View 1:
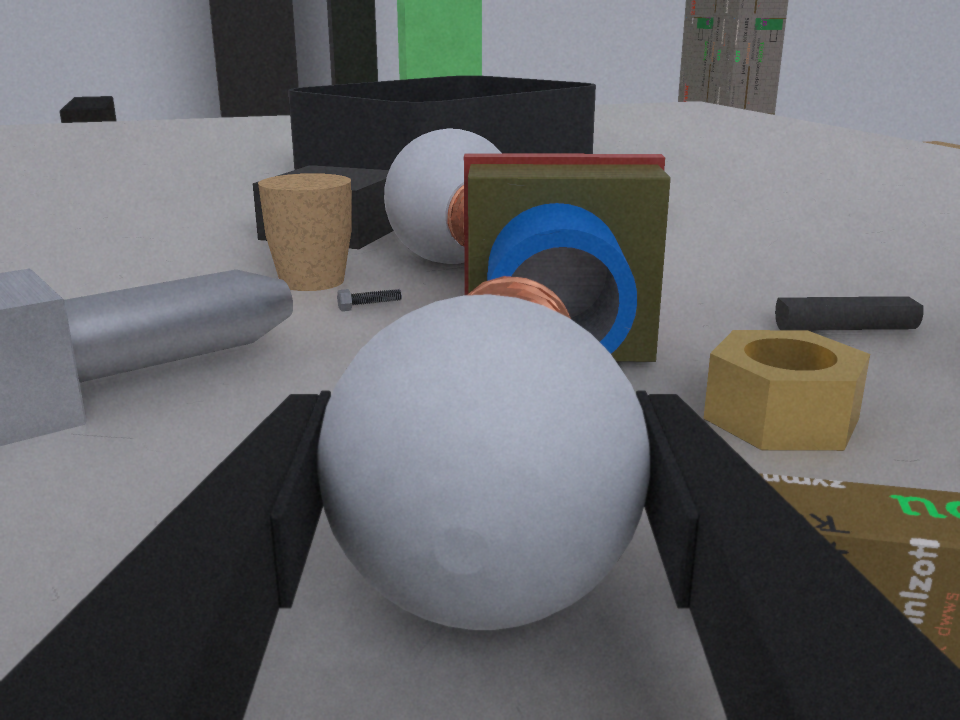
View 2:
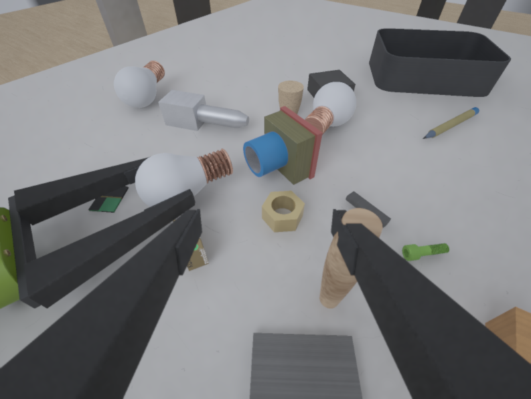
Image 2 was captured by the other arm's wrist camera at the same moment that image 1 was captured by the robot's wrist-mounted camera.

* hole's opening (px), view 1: [561, 303]
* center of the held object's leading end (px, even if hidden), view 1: [513, 332]
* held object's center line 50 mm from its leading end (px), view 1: [488, 439]
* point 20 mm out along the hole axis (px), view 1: [567, 332]
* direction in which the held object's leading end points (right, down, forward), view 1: [0.12, -0.37, 0.92]
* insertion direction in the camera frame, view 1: [0.02, -0.37, 0.93]
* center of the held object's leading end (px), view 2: [227, 161]
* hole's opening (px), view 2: [252, 159]
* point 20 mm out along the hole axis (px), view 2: [234, 168]
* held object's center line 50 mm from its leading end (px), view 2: [174, 179]
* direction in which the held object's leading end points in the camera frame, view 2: [0.88, -0.36, 0.32]
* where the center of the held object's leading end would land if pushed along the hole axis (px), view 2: [246, 153]
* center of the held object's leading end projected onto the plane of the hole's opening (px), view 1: [512, 302]
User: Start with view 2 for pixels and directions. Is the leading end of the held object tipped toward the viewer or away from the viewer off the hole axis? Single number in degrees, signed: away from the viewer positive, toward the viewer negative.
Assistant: -4
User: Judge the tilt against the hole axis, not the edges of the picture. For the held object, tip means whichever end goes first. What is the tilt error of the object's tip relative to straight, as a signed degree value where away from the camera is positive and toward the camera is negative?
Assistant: -4°
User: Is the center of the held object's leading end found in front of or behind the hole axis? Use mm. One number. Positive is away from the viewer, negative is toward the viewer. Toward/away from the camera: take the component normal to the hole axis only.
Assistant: +8
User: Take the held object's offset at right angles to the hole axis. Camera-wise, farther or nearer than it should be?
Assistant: Farther
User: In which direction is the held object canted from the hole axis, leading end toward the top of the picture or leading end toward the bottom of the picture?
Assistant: down
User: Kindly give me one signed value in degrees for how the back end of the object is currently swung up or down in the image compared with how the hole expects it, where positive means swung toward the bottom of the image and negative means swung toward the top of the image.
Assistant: -4°
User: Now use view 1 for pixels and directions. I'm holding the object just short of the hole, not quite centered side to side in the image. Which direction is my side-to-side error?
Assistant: Leftward.
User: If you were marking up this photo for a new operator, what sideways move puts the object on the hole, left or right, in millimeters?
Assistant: Right, 11 mm
